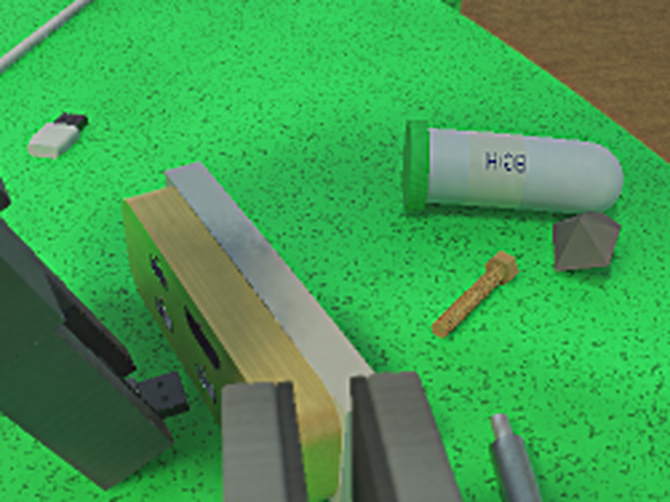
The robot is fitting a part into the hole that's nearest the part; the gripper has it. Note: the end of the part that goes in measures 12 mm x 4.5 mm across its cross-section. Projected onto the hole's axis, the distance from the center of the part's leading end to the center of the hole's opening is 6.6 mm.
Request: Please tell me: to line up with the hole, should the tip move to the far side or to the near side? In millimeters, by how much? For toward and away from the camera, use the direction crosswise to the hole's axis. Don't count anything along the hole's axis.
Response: Unclear from this view: probably between 6.0 mm to the near side and 8.0 mm to the far side. I'd look again from closer, or from another side.
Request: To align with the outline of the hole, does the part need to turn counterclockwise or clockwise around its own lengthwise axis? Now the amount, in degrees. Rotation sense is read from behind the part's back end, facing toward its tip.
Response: Hard to tell from this view: probably between 19° clockwise and 10° counterclockwise. I'd look again from closer, or from another side.
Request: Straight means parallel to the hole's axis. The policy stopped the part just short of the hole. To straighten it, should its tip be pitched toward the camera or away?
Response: Its tip should be pitched away from the camera.
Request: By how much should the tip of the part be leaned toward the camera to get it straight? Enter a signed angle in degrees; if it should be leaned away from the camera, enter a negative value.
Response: -12°
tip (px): x=183, y=390
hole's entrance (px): x=205, y=382
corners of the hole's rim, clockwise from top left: x=196, y=362, x=214, y=390, x=215, y=403, x=197, y=374
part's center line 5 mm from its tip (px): x=166, y=395
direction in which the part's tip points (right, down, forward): [0.95, -0.30, 0.07]
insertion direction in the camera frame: [0.90, -0.34, 0.27]
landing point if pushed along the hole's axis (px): x=205, y=382
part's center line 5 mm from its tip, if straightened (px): x=167, y=396
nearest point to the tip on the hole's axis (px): x=183, y=390
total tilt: 12°
